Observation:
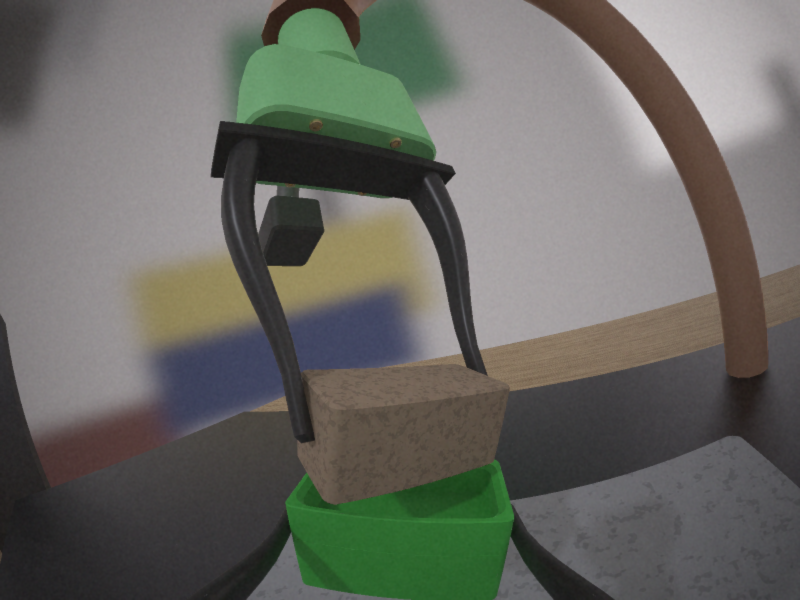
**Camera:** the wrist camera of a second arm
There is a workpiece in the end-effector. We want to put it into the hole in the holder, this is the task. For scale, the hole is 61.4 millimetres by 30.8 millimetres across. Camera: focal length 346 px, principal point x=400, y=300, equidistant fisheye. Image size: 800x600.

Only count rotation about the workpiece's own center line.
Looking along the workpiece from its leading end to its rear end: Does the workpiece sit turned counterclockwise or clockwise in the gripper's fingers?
Counterclockwise

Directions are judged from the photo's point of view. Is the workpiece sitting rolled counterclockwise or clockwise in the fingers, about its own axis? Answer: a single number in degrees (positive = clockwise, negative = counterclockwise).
3

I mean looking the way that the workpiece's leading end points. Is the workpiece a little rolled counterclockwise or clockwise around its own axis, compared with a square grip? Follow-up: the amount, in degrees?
3 degrees clockwise

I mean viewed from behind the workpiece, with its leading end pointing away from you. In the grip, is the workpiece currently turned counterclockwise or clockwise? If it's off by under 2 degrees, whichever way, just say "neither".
Clockwise
